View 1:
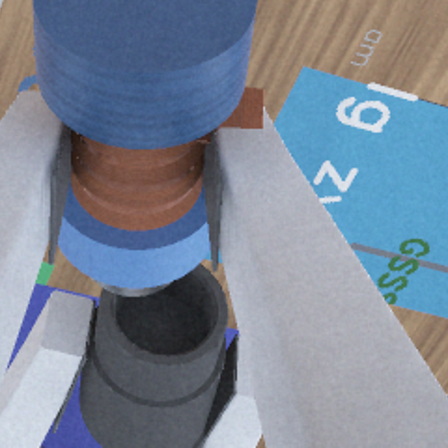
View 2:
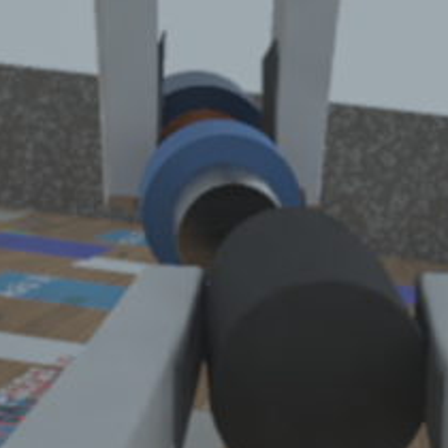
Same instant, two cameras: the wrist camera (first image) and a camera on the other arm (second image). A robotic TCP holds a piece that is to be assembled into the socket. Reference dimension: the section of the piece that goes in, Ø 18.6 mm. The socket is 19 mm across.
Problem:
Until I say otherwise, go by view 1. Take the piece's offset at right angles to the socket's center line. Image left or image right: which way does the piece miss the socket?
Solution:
Image left
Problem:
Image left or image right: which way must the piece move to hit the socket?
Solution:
Image right
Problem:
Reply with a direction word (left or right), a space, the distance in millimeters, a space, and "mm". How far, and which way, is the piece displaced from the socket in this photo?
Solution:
left 7.4 mm
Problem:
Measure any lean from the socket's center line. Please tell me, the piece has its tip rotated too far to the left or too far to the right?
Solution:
Too far to the right.
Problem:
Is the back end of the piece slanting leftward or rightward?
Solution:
It slants leftward.
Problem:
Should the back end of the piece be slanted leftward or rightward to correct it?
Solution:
It should be slanted rightward.
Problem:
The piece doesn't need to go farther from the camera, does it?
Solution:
Yes, it does.
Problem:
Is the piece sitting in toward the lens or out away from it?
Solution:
in
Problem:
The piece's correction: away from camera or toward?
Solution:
Away from the camera.
